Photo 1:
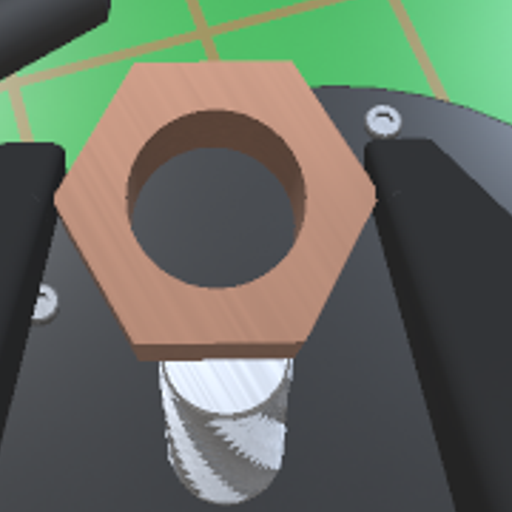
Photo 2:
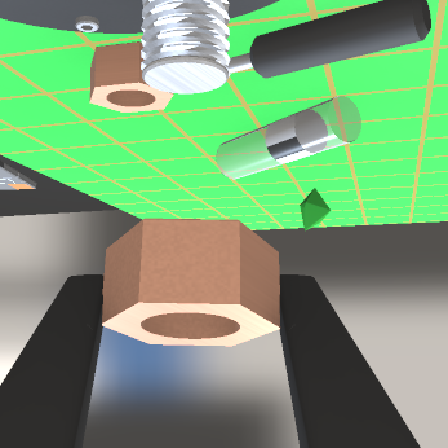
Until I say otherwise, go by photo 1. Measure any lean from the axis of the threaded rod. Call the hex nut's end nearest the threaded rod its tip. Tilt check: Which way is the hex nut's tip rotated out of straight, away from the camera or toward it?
The tip is rotated 14° away from the camera.
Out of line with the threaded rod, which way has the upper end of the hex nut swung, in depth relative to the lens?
Toward the lens
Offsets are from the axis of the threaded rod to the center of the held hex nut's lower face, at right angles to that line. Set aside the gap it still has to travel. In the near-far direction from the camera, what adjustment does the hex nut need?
Move it nearer the camera.
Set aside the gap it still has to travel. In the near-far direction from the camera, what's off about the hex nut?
It's too far from the camera.
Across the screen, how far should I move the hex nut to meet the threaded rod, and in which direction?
1 mm to the right
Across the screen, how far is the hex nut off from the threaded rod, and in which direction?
1 mm to the left
